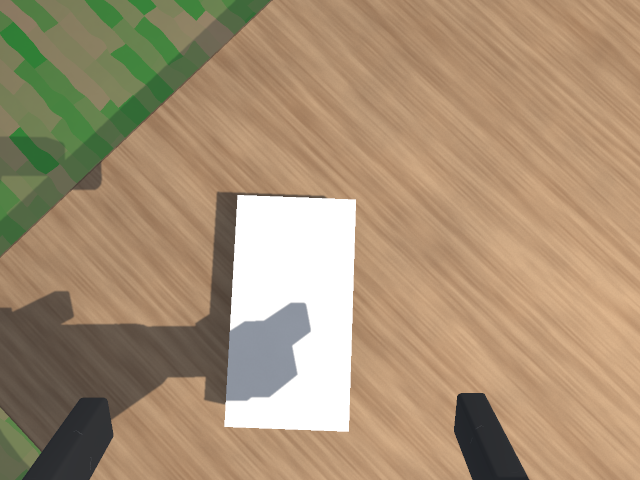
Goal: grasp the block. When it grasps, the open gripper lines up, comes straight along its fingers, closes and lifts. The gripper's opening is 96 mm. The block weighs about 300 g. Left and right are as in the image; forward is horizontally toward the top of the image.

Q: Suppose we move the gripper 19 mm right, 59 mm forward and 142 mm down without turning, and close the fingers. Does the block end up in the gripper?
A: No

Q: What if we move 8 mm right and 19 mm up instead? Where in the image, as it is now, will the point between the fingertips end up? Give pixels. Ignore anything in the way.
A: (310, 431)

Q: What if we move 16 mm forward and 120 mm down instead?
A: (299, 326)
